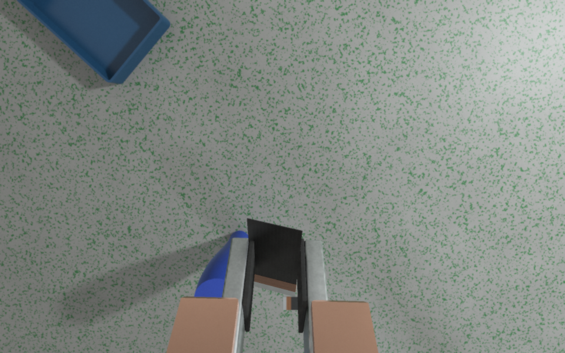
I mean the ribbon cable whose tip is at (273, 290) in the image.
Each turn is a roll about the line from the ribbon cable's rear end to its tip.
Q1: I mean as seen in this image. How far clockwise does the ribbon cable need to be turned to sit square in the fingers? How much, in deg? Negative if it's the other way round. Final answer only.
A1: -14
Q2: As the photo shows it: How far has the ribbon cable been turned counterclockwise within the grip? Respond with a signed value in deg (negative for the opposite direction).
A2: -14
